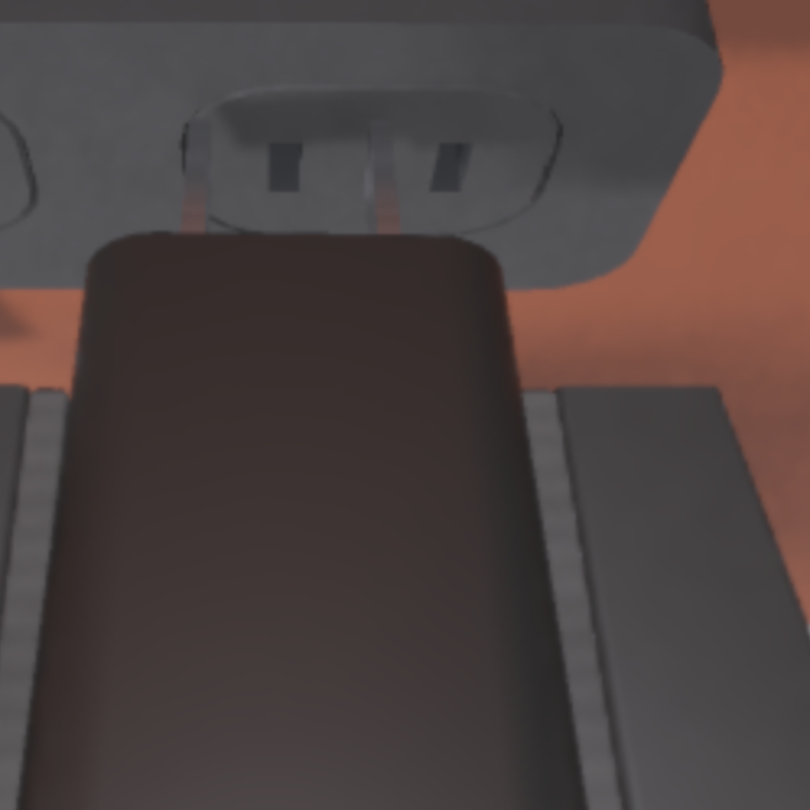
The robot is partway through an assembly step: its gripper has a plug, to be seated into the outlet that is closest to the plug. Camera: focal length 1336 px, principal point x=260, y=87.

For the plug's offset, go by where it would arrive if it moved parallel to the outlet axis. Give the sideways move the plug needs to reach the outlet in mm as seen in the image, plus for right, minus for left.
+6 mm
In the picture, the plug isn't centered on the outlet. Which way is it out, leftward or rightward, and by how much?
Leftward, 6 mm
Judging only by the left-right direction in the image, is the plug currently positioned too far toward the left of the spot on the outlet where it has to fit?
Yes
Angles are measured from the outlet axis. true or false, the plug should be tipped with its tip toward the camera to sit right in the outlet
true
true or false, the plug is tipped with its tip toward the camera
false
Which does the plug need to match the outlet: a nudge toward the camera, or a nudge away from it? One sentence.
It needs a nudge away from the camera.
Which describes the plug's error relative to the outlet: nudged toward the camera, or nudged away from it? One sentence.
It's nudged toward the camera.
